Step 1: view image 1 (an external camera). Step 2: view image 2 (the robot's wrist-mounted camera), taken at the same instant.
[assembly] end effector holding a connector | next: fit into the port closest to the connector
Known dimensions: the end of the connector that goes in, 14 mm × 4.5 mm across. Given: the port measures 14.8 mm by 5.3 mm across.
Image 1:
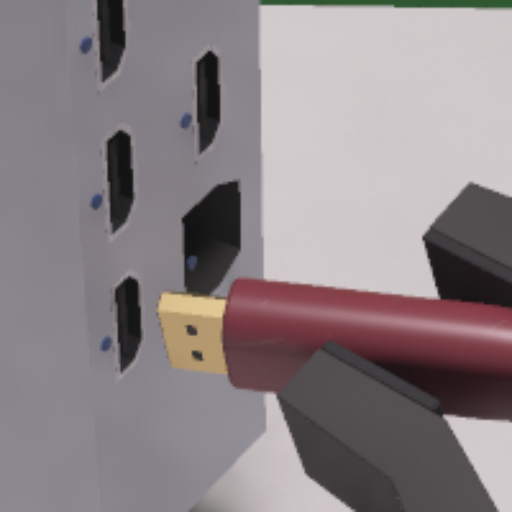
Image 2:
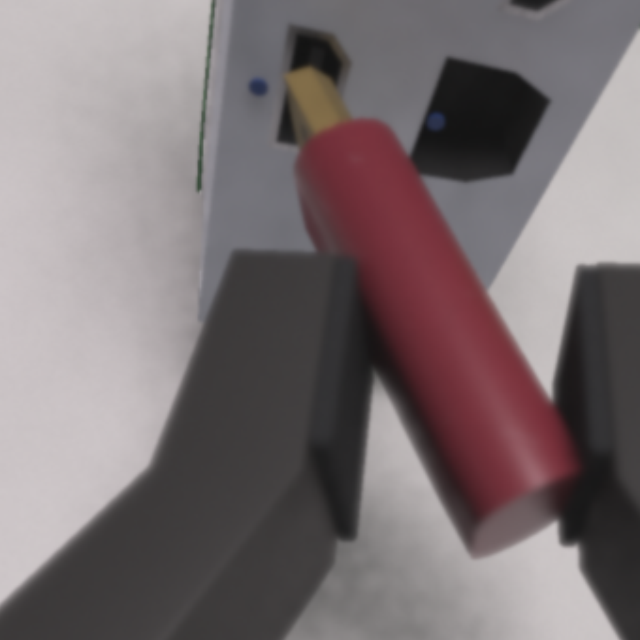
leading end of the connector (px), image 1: (166, 324)
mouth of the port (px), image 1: (128, 321)
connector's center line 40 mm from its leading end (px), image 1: (474, 361)
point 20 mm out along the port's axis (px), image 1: (256, 372)
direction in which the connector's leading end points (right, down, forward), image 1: [-0.94, -0.13, 0.33]
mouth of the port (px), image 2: (309, 95)
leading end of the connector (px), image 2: (314, 119)
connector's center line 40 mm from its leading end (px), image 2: (488, 445)
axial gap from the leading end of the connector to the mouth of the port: 6.2 mm
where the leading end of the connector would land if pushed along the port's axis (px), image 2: (312, 80)
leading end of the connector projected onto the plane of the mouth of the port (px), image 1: (127, 309)
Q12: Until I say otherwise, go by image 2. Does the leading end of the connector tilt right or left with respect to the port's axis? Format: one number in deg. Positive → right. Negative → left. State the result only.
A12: -19
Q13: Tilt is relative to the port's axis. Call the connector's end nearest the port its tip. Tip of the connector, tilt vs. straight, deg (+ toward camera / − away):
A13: 3°
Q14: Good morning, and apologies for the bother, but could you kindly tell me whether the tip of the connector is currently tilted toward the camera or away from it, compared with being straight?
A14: Toward
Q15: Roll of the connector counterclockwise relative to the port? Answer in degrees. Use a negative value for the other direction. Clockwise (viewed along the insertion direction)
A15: 18
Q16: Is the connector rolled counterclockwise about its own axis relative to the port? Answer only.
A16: yes
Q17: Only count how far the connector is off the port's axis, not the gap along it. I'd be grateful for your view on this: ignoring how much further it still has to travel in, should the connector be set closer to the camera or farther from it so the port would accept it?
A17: farther
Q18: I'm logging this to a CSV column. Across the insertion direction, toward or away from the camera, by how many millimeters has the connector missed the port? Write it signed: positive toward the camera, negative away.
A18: 2.1
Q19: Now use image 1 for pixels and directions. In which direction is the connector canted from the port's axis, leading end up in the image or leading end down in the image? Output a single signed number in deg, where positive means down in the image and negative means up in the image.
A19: 15
